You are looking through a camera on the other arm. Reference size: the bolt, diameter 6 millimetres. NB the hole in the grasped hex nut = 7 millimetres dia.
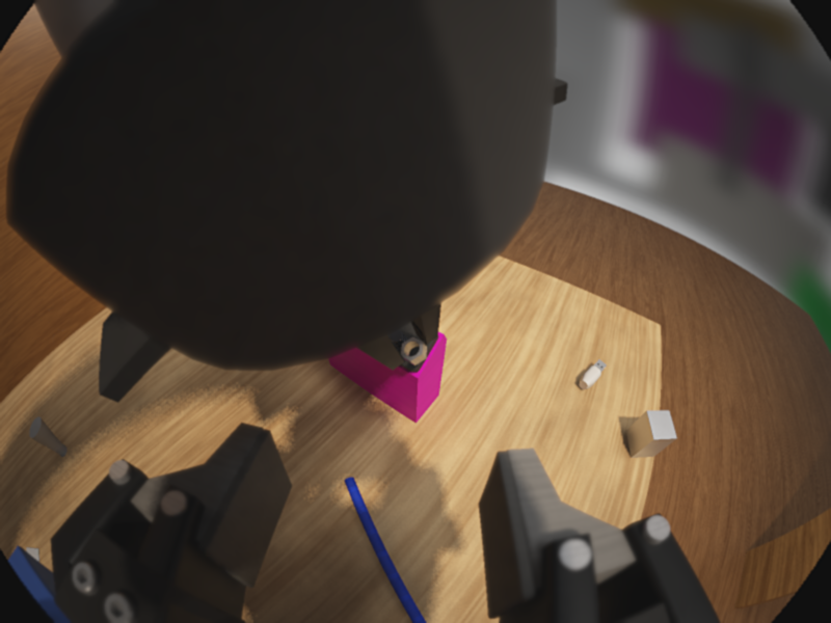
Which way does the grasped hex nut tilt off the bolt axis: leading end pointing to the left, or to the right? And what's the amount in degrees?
5.3 degrees right
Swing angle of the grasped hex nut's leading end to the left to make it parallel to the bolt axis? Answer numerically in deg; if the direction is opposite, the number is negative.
5.3
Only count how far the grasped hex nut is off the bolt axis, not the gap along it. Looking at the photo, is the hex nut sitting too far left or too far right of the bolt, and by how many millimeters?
Too far right, 9.7 mm
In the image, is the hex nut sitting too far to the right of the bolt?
Yes
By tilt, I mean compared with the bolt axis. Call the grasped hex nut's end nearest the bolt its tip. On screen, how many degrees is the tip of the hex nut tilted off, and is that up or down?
8.7°, down
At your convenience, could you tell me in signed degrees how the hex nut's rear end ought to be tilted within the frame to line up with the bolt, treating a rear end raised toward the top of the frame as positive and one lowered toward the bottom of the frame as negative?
-8.7°
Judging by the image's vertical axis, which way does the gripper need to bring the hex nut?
Up
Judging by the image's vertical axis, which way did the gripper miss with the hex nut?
Down
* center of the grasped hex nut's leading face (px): (416,353)
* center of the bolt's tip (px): (396,335)
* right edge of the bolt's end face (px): (402,335)
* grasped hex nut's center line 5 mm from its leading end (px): (411,349)
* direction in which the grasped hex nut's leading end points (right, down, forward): [0.37, 0.53, 0.76]
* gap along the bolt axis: 1.0 mm
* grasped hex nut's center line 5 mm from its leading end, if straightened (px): (413,350)
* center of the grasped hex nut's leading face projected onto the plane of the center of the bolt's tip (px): (416,354)
